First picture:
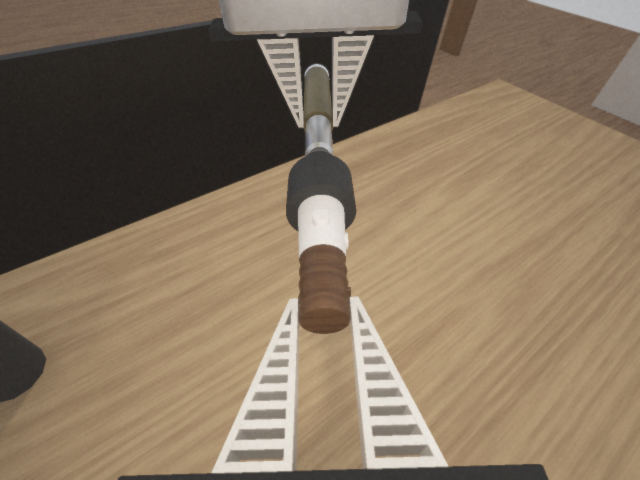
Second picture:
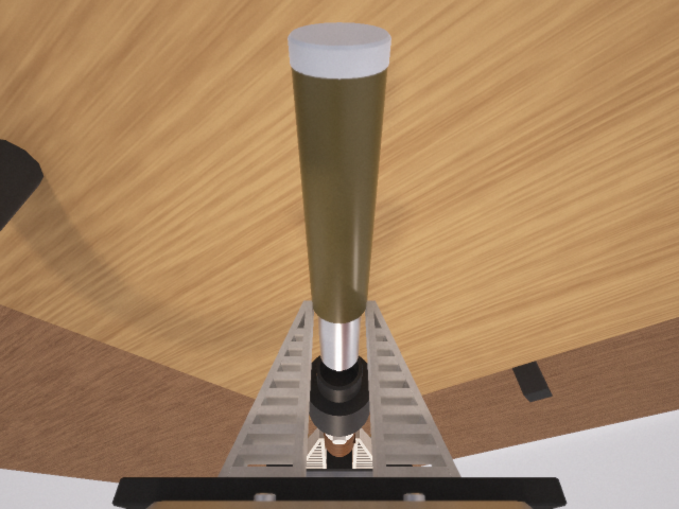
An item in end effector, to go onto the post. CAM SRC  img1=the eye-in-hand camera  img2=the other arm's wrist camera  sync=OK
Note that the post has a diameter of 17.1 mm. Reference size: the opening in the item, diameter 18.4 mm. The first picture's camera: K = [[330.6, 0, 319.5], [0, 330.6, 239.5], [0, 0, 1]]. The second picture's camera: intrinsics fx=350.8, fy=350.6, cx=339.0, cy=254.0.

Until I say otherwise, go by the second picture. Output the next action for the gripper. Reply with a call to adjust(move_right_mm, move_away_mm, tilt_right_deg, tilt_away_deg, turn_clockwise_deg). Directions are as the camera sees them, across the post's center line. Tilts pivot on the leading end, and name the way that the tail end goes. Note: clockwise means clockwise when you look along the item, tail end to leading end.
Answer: adjust(0.1, -0.1, 0, 0, 0)
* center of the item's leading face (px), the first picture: (319, 167)
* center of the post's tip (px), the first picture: (319, 156)
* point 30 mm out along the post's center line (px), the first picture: (320, 187)
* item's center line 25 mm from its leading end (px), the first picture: (320, 195)
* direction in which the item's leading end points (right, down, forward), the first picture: [-0.02, -0.72, 0.69]
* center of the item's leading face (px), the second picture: (339, 367)
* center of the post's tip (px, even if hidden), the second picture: (339, 355)
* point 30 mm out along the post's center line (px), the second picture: (339, 385)
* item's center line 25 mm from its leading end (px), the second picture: (339, 391)
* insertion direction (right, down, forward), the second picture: [0.00, -0.72, -0.69]
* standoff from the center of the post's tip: 11.5 mm
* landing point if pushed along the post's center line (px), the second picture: (339, 354)
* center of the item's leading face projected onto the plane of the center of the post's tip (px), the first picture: (319, 156)
